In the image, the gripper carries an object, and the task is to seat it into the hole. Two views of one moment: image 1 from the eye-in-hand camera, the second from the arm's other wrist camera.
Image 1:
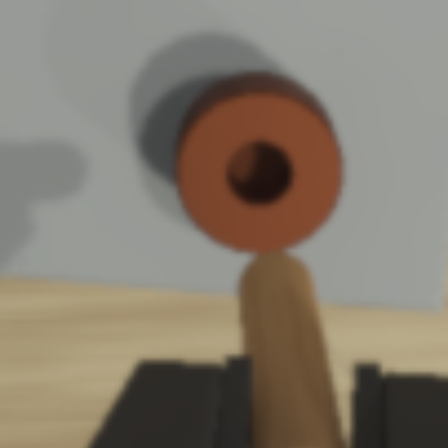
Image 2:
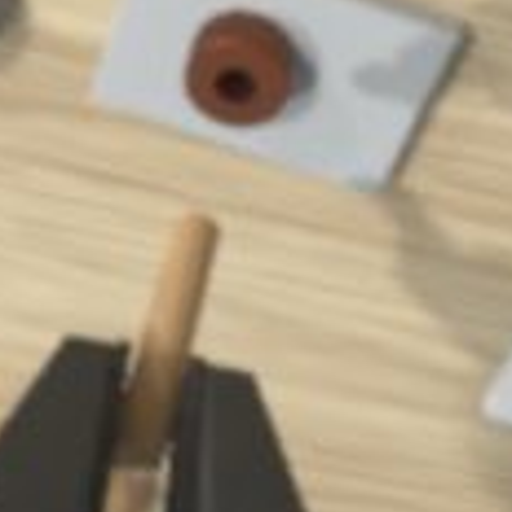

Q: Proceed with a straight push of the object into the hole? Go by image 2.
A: Yes. It's lined up and straight, so slide it straight in.
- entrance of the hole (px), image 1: [259, 173]
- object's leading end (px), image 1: [276, 288]
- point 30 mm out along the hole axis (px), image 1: [273, 269]
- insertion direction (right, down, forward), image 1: [-0.03, -0.12, 0.99]
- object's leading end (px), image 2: [197, 230]
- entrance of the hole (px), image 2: [235, 86]
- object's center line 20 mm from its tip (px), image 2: [168, 336]
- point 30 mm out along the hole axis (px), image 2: [202, 210]
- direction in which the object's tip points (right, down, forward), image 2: [0.10, -0.62, 0.78]
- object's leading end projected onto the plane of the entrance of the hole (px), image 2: [236, 85]
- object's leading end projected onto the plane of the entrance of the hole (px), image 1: [259, 174]
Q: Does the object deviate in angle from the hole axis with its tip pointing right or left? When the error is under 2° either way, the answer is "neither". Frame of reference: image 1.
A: neither
